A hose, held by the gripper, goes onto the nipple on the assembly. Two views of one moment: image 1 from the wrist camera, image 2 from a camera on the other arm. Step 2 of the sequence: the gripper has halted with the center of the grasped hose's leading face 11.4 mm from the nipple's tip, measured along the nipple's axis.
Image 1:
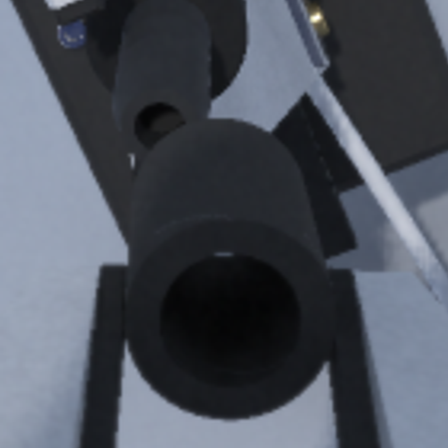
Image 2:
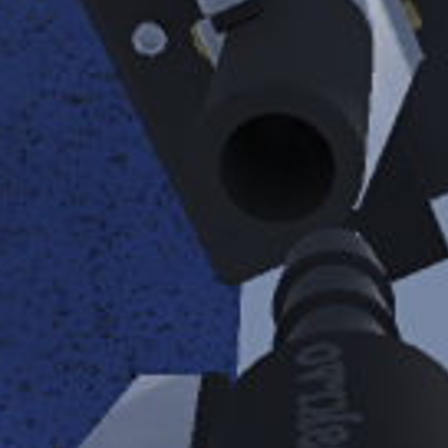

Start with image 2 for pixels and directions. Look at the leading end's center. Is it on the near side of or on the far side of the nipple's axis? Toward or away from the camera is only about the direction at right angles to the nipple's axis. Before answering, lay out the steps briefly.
Image 2: leading end at (277, 168), nipple at (331, 272)
Image 1: leading end at (219, 201), nipple at (159, 127)
Let g be the gap along the axis, d the offset away from image 2's camera, and s the offset to the right in image 2
s ≈ -3.6 mm
In image 2 it looks 7.8 mm out along the axis: 0.38 g - 0.92 d - 0.03 s = 7.8
In image 1 it looks 5.2 mm out along the axis: 0.32 g + 0.4 d - 0.86 s = 5.2
Solving: g = 11.2 mm, d = -3.7 mm
=> Near side

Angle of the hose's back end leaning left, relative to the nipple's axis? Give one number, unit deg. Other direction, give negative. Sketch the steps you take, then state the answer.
Leading end at (277, 168)
20 mm back along its center line: (294, 77)
If it were straight, that would be at (276, 89)
The difference has a component of 18.1 px right
At about 11.97 px/mm, that's 18.1 / 11.97 = 1.5 mm
Its back end leans asin(1.5 / 20) = 4° that way, so its leading end points left
=> -4

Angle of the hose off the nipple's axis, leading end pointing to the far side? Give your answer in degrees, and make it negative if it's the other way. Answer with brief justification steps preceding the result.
Leading end at (277, 168)
20 mm back along its center line: (294, 77)
If it were straight, that would be at (276, 89)
The difference has a component of 11.2 px to the near side
At about 11.76 px/mm, that's 11.2 / 11.76 = 1.0 mm
Its back end leans asin(1.0 / 20) = 3° that way, so its leading end points to the far side
=> 3
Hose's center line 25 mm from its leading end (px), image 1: (229, 310)
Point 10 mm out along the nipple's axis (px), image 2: (327, 220)
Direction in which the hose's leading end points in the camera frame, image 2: [-0.05, 0.50, -0.87]
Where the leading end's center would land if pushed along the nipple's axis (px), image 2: (277, 224)
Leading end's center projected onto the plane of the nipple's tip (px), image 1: (218, 151)

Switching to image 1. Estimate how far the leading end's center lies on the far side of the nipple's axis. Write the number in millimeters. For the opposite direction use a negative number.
1.9
